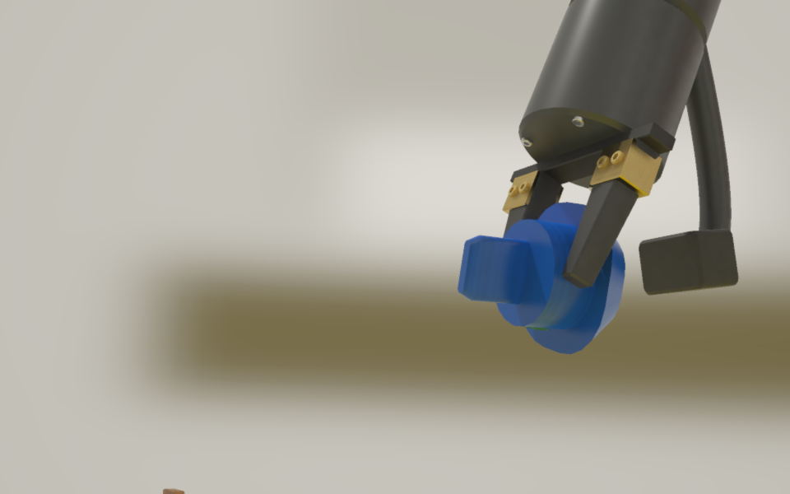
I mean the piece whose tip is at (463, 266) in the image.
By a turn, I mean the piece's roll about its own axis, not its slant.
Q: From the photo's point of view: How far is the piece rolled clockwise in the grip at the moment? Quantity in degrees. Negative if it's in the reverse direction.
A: 15
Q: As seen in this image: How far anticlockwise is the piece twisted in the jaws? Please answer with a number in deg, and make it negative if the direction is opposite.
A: -15
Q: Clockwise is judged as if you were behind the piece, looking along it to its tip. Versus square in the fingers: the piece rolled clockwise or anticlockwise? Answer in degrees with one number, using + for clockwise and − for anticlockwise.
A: -15
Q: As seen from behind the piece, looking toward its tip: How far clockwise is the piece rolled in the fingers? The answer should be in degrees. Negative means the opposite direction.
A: -15
